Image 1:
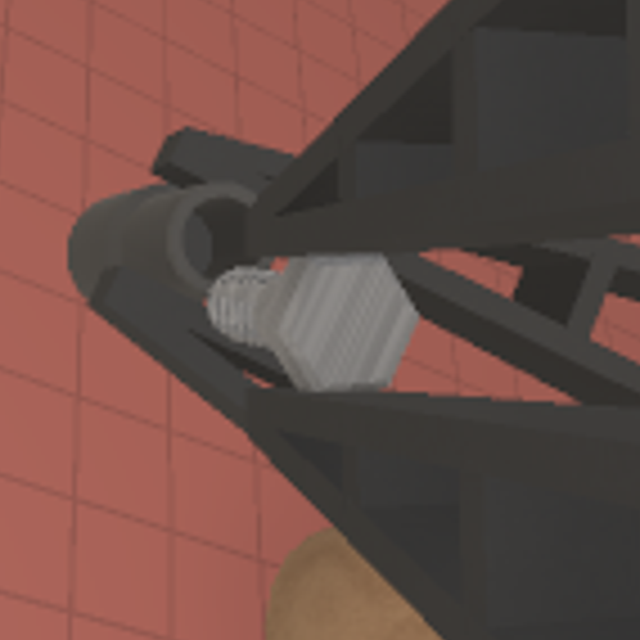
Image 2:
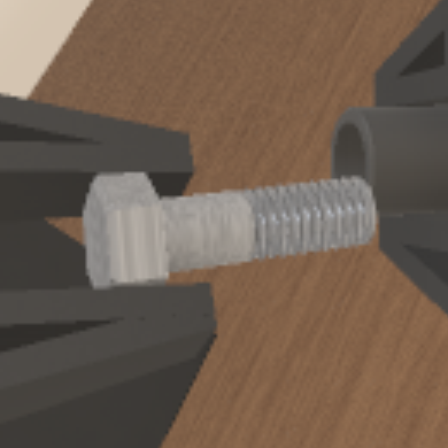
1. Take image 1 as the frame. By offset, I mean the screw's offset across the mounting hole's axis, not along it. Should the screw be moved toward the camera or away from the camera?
toward the camera
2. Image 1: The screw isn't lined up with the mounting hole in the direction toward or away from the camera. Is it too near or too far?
Too far
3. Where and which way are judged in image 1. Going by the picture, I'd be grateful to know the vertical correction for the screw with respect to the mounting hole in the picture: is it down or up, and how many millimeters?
Up, 7 mm
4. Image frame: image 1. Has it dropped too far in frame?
Yes
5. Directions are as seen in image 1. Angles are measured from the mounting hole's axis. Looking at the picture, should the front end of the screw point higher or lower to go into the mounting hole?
lower
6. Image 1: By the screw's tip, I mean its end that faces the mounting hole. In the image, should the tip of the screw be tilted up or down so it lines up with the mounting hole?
down
